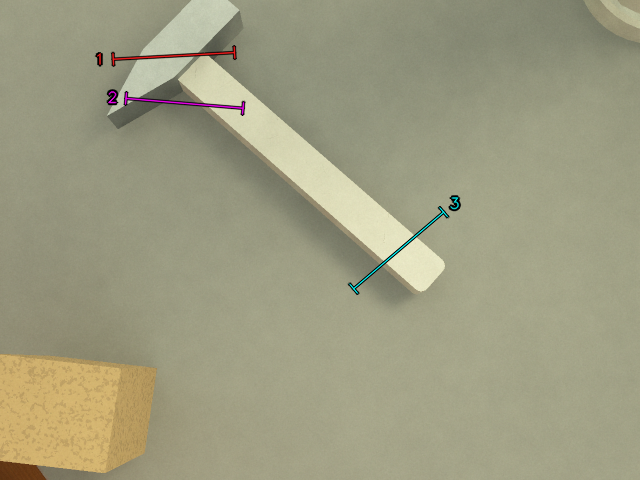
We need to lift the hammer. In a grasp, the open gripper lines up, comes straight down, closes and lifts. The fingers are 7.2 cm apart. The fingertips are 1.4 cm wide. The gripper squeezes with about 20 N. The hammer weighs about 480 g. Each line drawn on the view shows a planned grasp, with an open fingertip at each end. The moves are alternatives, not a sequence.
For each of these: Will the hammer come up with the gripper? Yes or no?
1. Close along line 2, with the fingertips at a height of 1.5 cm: No
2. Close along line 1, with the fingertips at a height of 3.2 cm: No
